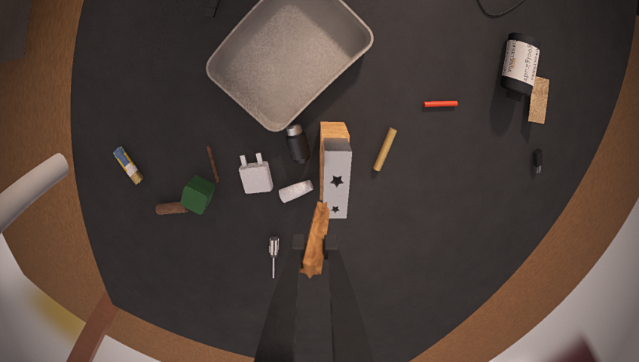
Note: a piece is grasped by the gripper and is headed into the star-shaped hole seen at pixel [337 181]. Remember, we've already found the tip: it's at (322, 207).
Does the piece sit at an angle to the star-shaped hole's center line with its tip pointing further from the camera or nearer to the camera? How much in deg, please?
6 deg further
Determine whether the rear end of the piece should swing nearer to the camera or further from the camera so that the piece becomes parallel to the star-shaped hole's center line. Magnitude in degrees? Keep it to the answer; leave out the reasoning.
6 deg further
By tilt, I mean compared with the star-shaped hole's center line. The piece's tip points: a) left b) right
b
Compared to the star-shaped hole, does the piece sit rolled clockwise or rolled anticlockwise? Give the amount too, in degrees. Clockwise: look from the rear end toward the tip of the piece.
0 deg
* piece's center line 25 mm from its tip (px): (319, 224)
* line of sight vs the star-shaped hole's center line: 28 deg
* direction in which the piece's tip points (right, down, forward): [0.10, -0.38, 0.92]
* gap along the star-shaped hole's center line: 0.0455 m
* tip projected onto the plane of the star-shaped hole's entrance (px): (321, 180)
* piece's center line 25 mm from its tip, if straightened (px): (323, 227)
